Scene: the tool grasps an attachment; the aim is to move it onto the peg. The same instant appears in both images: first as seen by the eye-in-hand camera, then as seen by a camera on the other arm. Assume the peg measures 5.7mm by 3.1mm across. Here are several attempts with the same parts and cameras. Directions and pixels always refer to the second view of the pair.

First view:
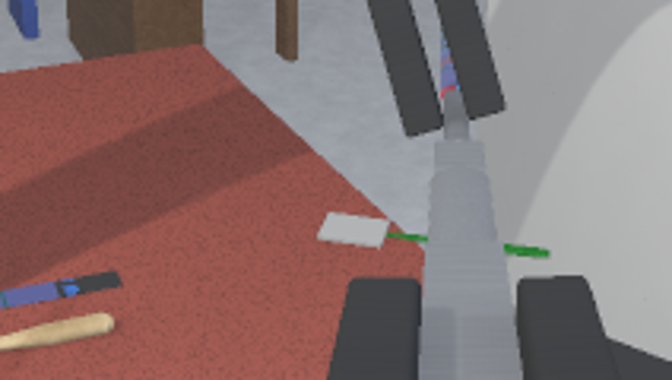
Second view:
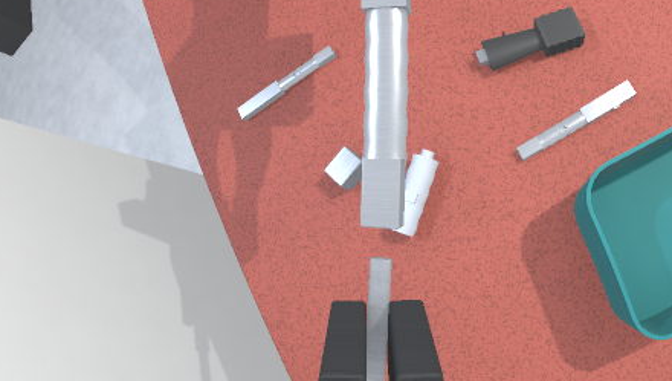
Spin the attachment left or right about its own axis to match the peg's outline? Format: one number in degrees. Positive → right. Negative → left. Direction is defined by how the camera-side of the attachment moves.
0
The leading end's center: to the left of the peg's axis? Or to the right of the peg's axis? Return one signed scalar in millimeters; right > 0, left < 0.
0
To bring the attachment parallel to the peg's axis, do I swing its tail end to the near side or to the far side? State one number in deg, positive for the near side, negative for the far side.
0
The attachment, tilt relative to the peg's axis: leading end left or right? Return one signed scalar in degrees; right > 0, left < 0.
0

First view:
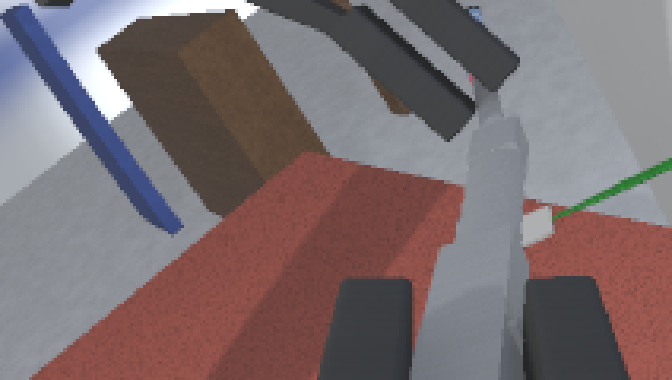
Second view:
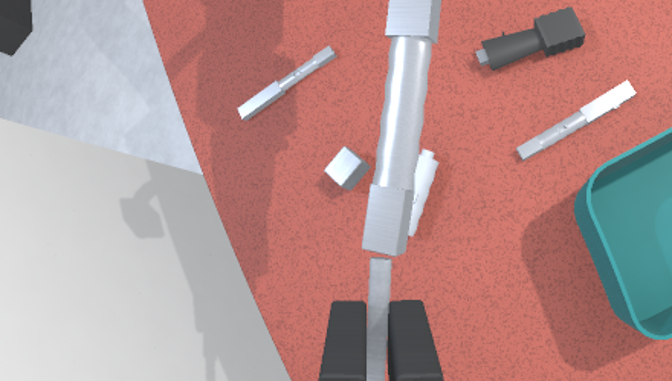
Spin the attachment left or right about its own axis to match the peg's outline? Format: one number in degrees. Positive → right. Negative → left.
+11
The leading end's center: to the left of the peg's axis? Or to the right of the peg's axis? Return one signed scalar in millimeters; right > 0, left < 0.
+1
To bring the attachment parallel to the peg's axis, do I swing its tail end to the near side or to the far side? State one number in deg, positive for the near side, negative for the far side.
-2
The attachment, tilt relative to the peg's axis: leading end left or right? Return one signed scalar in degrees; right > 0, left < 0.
-6

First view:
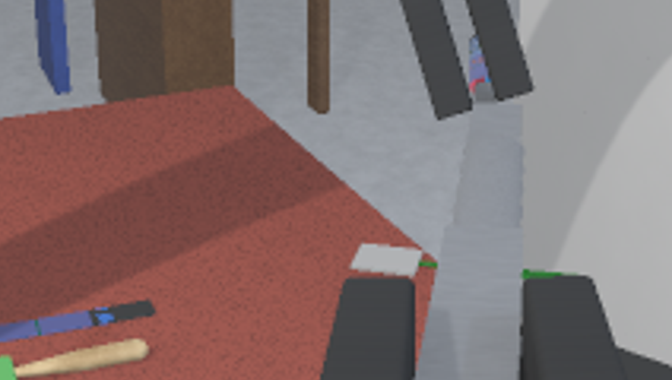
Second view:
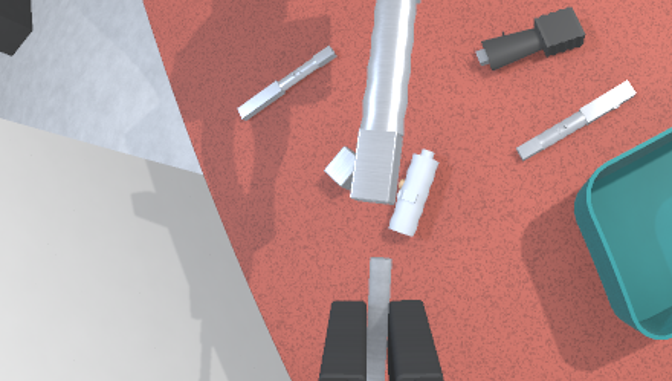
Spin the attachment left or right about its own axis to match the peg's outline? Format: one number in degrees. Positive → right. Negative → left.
+1
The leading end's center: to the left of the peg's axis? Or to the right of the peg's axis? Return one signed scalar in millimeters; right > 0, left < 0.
-3
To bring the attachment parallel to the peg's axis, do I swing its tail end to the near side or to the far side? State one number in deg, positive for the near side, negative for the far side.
+8
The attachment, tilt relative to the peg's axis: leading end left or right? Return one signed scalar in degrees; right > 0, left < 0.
-6

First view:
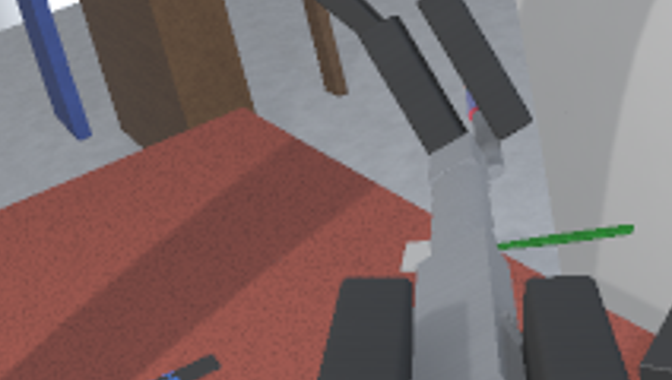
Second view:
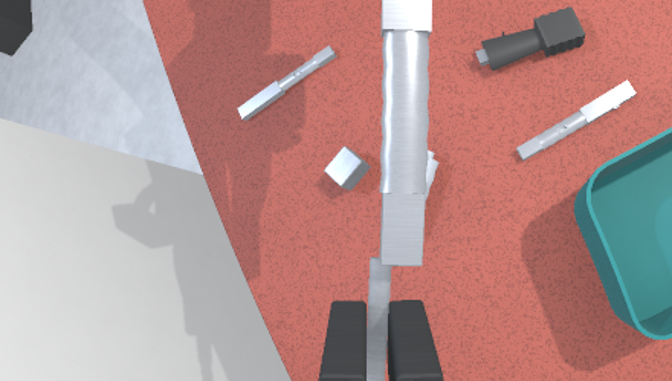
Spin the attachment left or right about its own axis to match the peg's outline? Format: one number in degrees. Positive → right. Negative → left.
-16
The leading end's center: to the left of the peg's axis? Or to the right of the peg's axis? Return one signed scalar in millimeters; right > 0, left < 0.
+5
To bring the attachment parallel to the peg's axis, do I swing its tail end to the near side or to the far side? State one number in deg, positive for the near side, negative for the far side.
0
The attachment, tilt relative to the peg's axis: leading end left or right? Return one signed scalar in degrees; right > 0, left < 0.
0

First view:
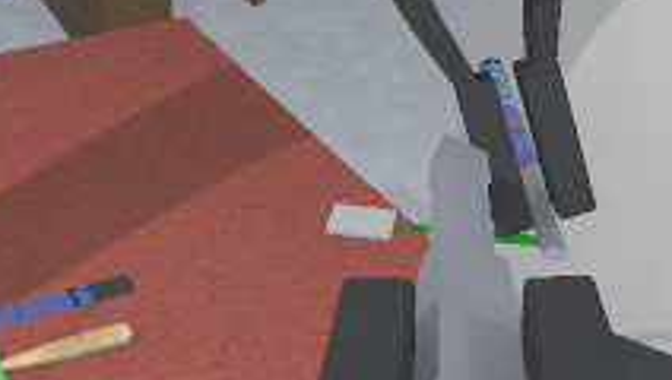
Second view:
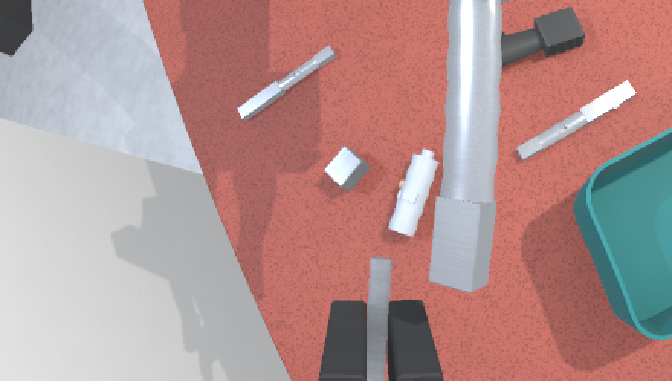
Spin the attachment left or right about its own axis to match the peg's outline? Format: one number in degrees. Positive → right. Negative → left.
+27
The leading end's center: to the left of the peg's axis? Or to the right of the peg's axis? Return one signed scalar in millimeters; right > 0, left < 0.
+18
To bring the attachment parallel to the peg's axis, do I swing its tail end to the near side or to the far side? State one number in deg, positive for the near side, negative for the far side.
-5
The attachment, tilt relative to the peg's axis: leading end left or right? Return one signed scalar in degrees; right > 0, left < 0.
-2

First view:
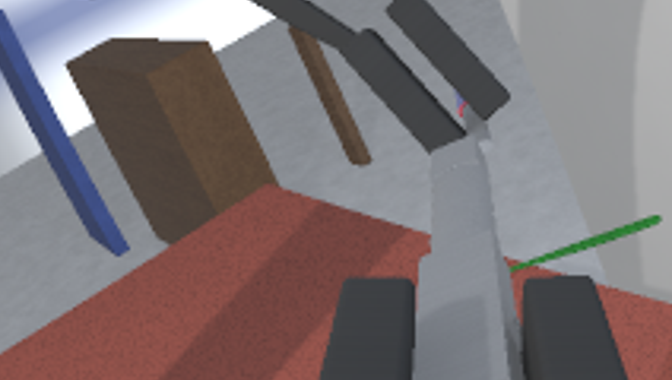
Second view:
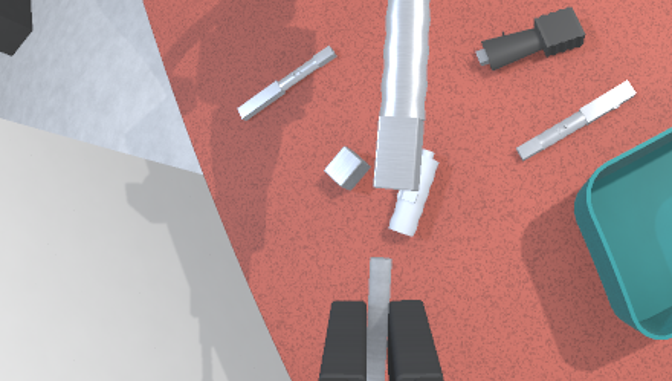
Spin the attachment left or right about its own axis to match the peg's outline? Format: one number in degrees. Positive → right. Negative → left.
+3
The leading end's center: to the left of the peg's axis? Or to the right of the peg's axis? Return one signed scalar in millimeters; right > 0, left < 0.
+3
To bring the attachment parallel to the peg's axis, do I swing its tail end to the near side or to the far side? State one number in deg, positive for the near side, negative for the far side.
+2
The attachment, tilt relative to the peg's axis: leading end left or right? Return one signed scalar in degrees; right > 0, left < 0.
-3
